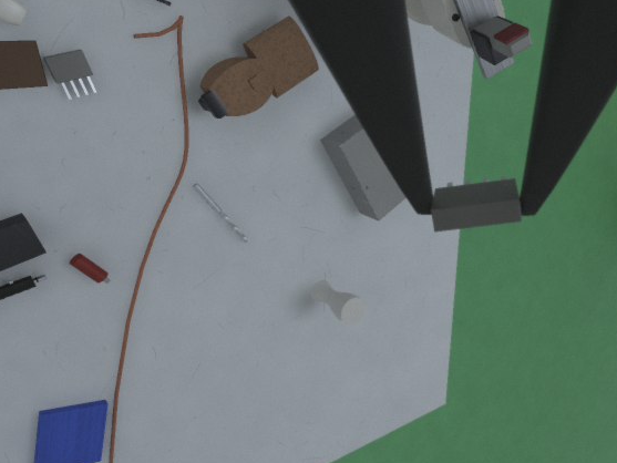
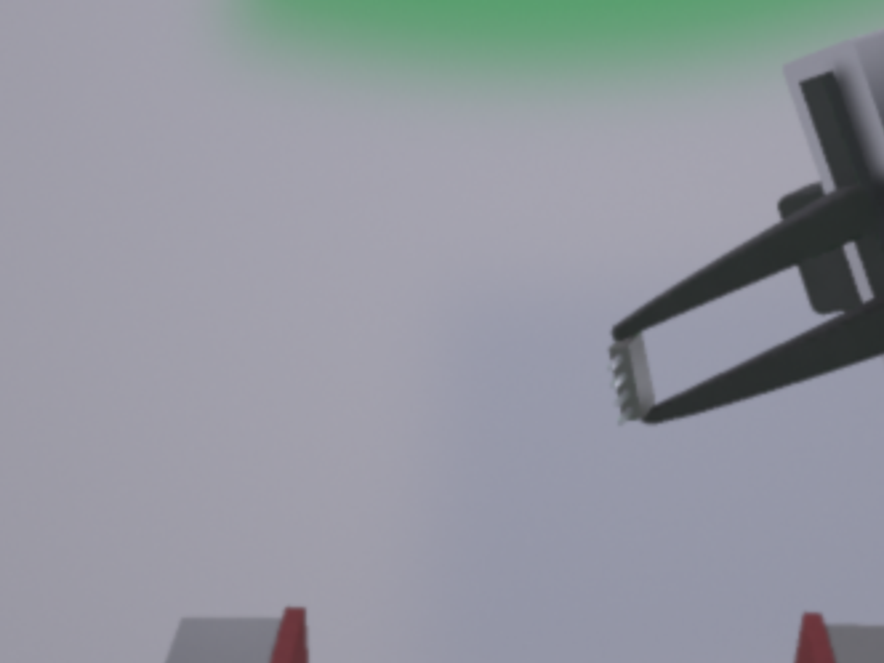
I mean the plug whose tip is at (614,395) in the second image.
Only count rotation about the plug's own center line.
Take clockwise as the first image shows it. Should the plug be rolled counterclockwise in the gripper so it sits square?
no

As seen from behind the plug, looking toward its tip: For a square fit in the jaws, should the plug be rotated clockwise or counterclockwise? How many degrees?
clockwise, 7.9 degrees

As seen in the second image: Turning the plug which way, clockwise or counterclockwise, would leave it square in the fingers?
counterclockwise

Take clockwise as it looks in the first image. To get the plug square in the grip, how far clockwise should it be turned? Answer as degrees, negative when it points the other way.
7.9

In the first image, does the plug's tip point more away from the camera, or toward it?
away
